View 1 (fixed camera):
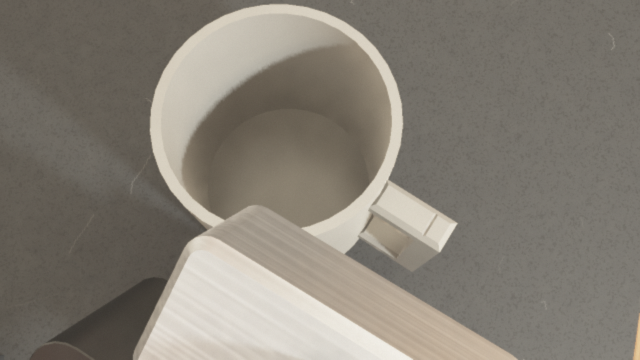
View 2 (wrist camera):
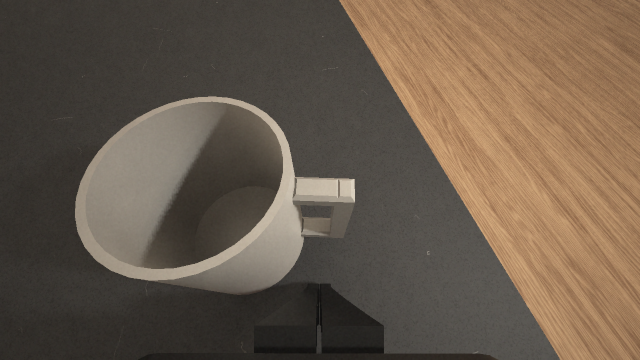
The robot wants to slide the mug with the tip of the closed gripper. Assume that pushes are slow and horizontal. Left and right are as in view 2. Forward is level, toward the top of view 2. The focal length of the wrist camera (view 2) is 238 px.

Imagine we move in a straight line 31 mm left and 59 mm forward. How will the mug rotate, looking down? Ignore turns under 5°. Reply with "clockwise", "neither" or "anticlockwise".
anticlockwise
